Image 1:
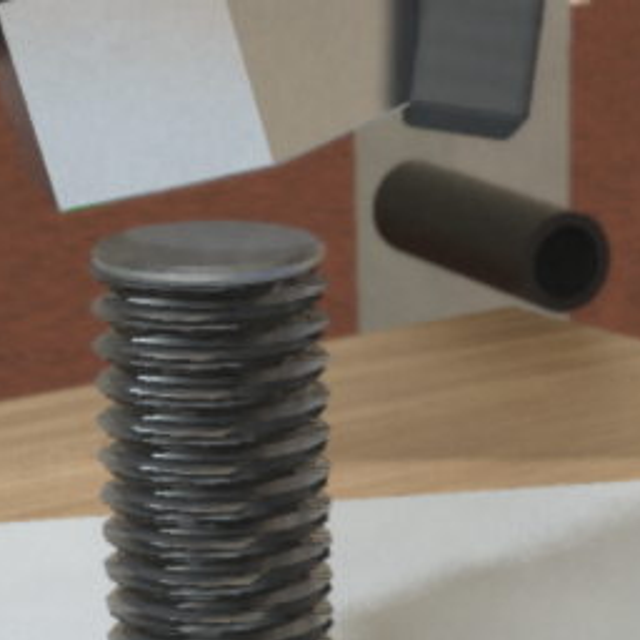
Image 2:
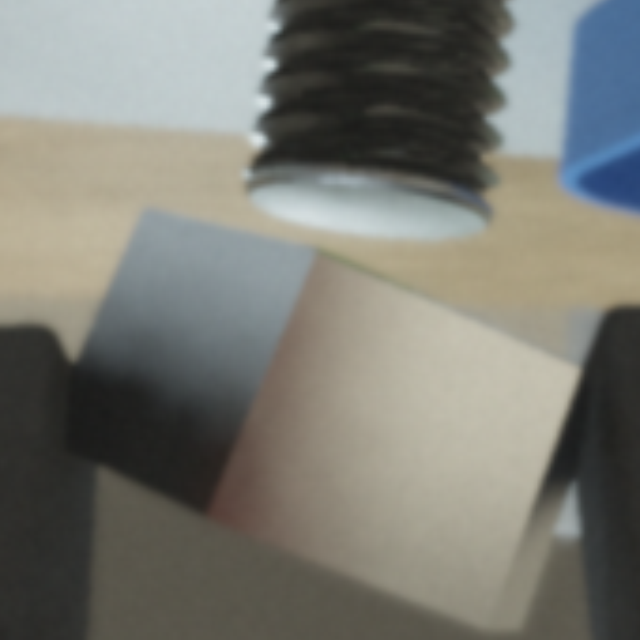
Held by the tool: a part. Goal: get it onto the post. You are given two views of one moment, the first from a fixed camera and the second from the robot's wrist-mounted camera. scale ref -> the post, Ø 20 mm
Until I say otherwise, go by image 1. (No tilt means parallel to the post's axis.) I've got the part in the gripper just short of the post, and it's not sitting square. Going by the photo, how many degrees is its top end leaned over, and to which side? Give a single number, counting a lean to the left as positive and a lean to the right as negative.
14.8°

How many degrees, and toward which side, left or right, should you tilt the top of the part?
14.8 degrees, right

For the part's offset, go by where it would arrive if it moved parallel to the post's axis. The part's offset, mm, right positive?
2.0 mm

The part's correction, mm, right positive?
-2.0 mm

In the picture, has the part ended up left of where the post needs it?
No

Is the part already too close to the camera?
No

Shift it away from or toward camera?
Toward
